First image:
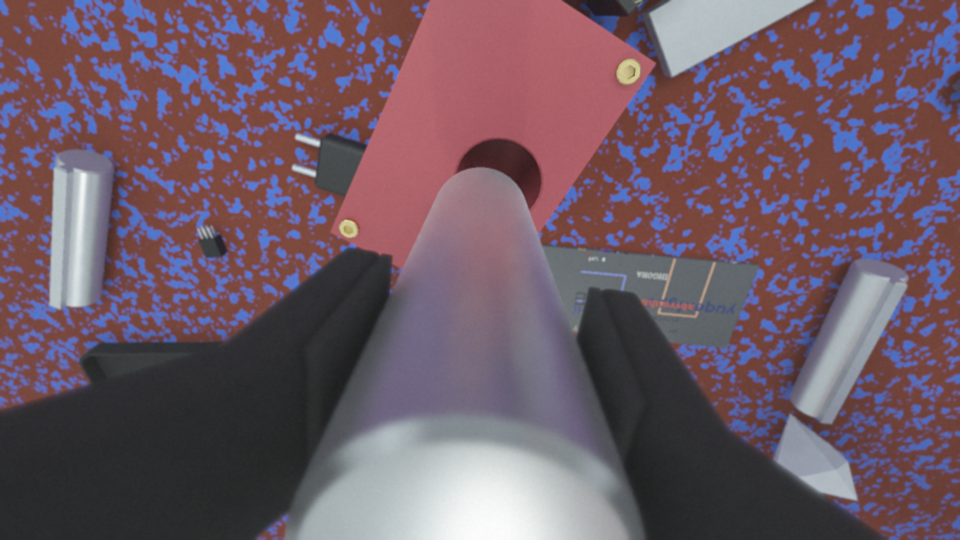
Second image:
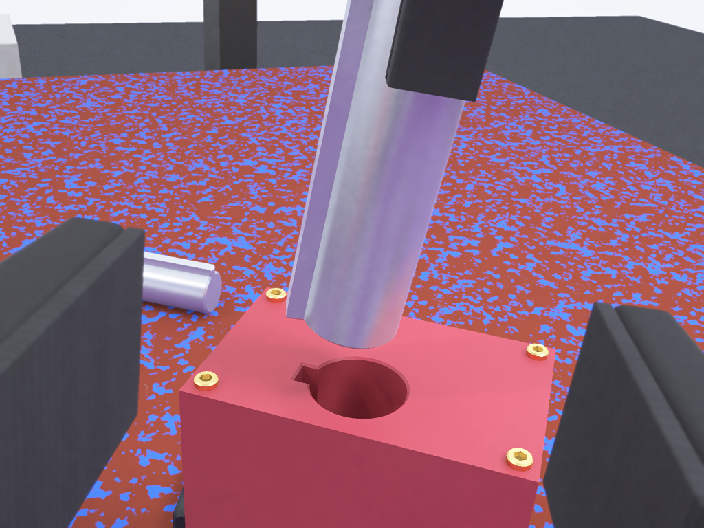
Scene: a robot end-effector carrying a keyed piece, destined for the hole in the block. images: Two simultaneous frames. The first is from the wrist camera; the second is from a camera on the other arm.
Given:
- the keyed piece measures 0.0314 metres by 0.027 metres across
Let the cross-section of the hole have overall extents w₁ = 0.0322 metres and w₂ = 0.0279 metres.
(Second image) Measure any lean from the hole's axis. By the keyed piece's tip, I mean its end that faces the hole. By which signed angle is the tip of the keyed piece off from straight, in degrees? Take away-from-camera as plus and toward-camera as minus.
+2°

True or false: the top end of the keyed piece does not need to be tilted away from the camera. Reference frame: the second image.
False

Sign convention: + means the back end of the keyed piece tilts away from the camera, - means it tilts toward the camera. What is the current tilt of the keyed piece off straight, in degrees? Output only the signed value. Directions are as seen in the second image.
-2

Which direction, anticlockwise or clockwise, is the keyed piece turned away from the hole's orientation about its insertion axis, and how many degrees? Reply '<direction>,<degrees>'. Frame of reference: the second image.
anticlockwise,22

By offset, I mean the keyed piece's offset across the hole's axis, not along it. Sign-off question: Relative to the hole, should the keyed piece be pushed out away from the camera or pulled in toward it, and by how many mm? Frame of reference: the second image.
In toward the camera, 3.3 mm

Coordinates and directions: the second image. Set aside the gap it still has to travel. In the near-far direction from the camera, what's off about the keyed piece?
It's too far from the camera.

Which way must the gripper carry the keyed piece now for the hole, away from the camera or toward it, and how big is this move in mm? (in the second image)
Toward the camera, 3.3 mm.

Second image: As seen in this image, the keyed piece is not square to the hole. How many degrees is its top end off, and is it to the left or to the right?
8 degrees, to the right

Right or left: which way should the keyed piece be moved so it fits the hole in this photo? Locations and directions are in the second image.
right
